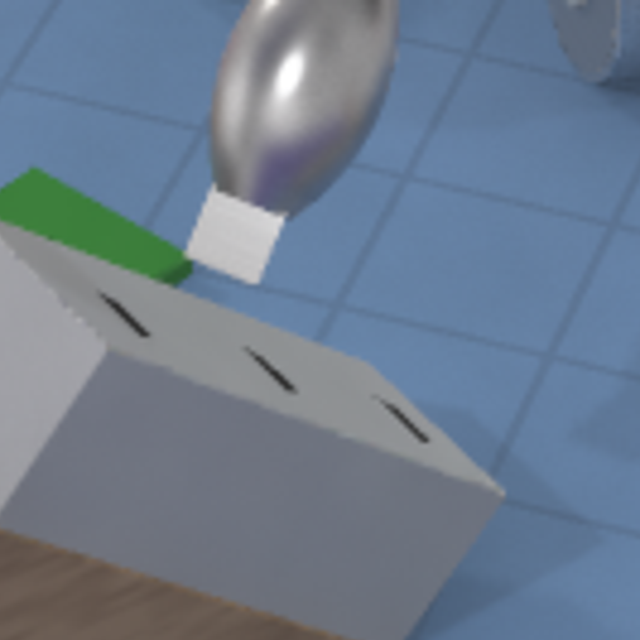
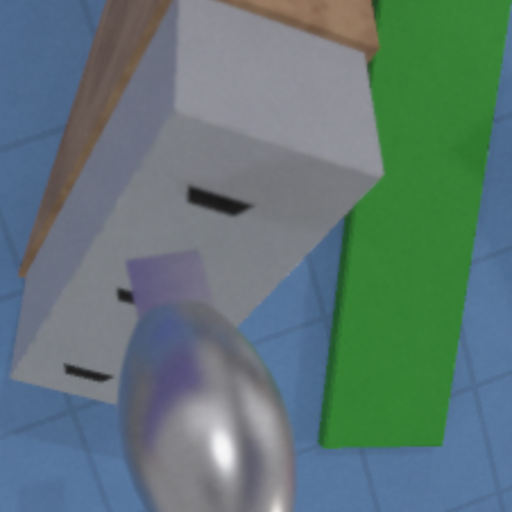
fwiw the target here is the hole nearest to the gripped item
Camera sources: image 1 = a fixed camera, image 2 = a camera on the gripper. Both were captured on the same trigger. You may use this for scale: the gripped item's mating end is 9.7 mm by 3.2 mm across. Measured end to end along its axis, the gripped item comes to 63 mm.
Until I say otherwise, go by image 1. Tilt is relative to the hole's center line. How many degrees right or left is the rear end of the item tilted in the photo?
12° left.

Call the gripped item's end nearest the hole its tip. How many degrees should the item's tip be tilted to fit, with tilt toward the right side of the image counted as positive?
-12°

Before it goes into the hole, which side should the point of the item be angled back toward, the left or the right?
It should be angled back toward the left.

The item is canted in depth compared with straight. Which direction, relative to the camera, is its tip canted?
Toward the camera

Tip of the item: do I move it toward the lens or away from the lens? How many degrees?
Away from the lens, 11°

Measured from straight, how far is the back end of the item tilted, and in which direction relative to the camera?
11°, away from the camera

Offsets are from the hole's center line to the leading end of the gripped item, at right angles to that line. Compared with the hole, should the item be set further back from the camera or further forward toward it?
Further back

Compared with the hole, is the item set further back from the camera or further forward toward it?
Further forward

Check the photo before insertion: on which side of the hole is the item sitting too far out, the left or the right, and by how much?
The right, 6.5 mm
